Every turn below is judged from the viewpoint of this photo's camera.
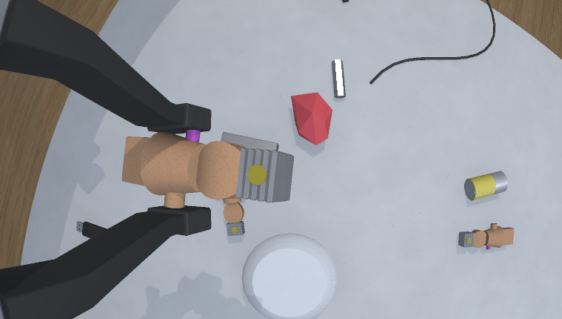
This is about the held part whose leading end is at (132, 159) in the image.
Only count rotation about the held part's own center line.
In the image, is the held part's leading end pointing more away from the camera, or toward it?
away
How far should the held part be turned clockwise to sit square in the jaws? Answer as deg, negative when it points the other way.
-3
